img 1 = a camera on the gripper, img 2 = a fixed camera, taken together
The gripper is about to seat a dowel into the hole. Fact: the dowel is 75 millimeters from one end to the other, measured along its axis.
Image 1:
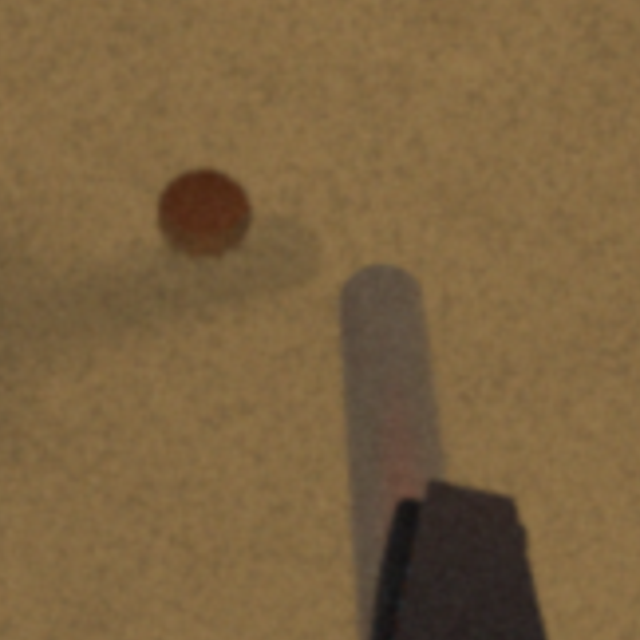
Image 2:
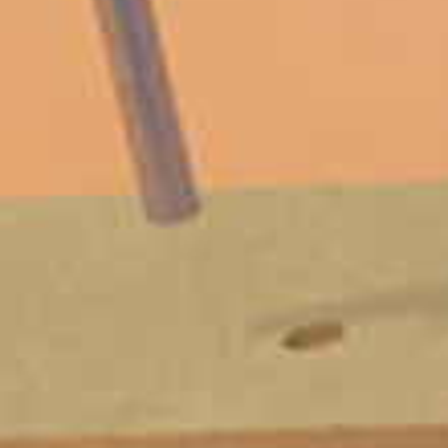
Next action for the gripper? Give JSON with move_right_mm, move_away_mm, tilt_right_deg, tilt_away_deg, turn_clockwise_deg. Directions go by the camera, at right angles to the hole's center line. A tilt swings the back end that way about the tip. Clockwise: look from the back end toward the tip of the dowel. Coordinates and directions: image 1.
{"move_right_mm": -14.2, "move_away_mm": -1.2, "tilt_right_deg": 0, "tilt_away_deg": 0, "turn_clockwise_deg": 0}
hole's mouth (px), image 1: [204, 215]
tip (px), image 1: [381, 304]
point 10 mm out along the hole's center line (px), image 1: [201, 259]
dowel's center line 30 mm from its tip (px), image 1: [396, 470]
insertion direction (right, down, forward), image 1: [-0.10, -0.40, 0.91]
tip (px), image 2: [173, 213]
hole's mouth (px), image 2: [312, 335]
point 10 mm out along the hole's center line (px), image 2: [296, 261]
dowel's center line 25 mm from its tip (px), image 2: [127, 23]
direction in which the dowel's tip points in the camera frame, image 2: [0.10, 0.85, 0.52]
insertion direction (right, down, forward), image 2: [0.10, 0.85, 0.52]
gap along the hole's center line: 17.0 mm
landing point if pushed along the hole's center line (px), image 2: [204, 338]
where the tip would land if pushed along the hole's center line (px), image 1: [374, 226]
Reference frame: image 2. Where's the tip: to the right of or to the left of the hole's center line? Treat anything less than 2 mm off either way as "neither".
left
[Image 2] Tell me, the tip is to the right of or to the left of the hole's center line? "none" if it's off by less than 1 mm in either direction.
left
